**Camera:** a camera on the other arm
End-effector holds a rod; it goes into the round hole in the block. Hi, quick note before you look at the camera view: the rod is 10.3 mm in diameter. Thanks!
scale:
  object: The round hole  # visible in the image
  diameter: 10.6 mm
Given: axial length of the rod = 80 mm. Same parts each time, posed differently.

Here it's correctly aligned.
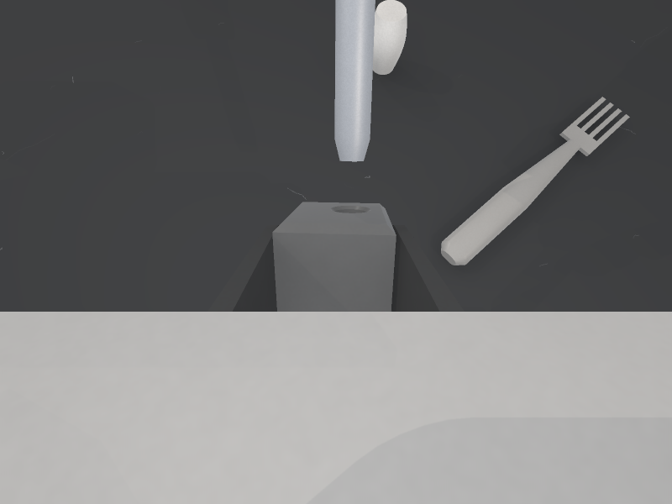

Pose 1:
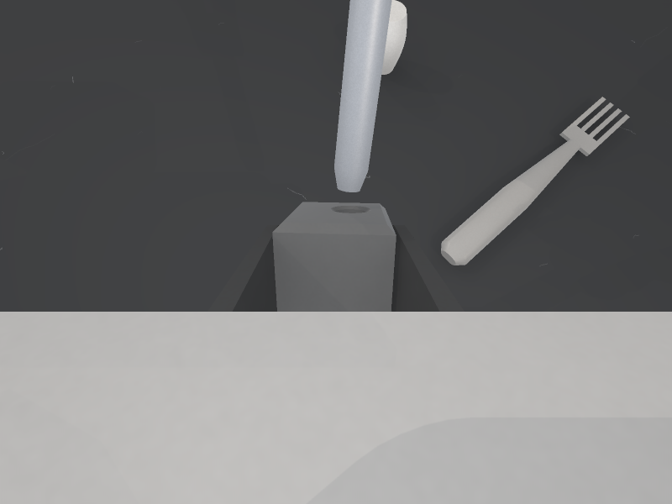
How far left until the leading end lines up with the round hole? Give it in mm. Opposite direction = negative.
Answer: -0.8

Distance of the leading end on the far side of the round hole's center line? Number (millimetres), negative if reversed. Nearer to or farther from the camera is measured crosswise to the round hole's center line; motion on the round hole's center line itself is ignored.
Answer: 1.8

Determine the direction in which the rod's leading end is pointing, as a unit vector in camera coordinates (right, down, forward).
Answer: [-0.10, 0.90, 0.43]

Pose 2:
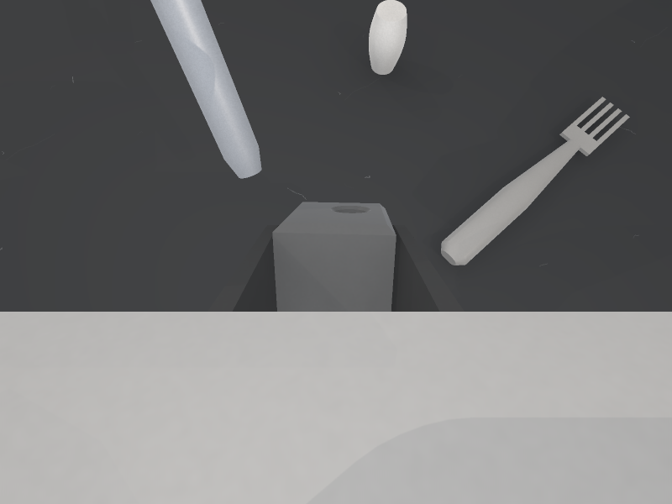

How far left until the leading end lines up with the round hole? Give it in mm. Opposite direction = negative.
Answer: -30.0

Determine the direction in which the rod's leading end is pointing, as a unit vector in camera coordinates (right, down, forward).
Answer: [0.26, 0.81, 0.53]

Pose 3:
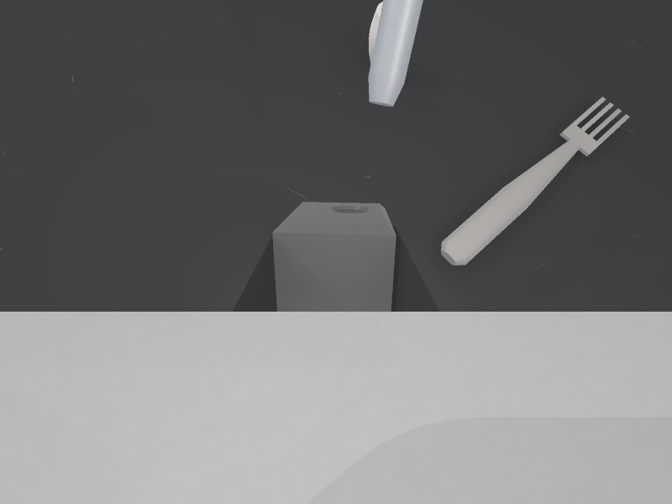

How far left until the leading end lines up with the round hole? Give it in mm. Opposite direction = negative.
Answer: 8.1

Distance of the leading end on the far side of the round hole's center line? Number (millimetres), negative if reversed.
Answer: 3.1

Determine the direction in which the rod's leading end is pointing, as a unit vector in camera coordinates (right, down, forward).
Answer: [-0.18, 0.93, 0.33]

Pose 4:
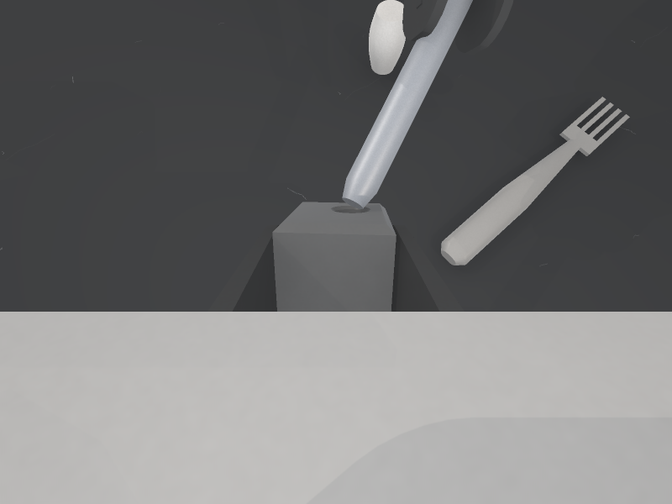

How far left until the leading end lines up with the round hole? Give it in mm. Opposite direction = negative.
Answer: 0.5

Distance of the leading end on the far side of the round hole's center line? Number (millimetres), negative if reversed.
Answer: -2.1

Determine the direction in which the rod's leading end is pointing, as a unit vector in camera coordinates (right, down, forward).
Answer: [-0.45, 0.89, -0.07]

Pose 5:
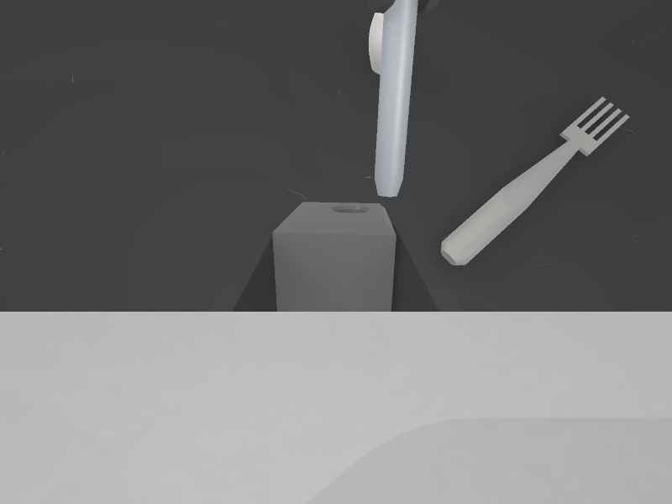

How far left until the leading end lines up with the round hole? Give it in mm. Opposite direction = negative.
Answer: 12.2

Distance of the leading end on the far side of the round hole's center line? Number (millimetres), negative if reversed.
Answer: 22.7

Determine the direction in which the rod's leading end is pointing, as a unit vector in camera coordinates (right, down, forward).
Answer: [-0.02, 0.94, 0.34]

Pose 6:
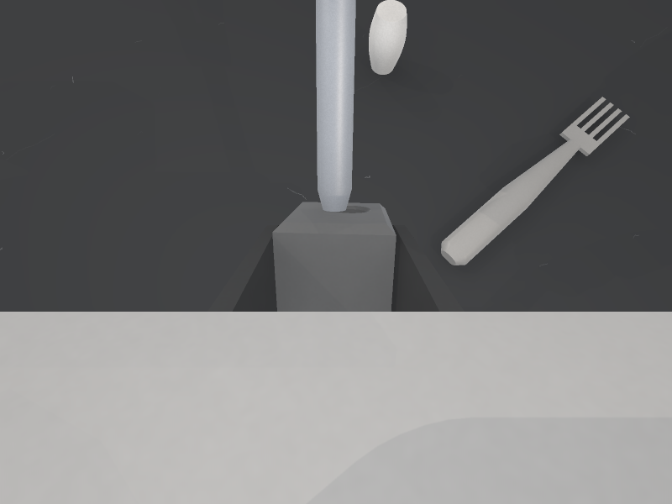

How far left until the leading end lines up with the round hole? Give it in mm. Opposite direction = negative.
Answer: -5.0

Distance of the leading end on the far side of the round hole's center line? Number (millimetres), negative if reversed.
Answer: -1.7

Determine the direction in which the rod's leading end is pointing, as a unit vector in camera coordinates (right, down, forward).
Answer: [-0.01, 0.95, 0.31]

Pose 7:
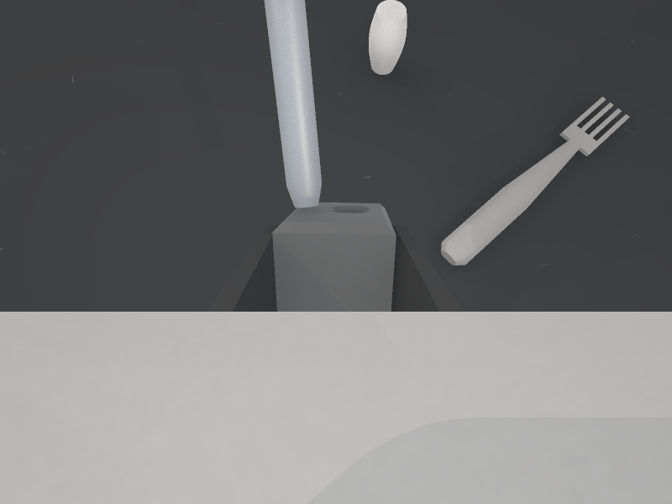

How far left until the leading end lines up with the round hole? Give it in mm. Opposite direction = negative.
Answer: -13.4

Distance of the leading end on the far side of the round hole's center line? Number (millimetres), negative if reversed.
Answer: -4.1

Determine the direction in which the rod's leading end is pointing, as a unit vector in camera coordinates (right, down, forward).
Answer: [0.08, 0.96, 0.26]
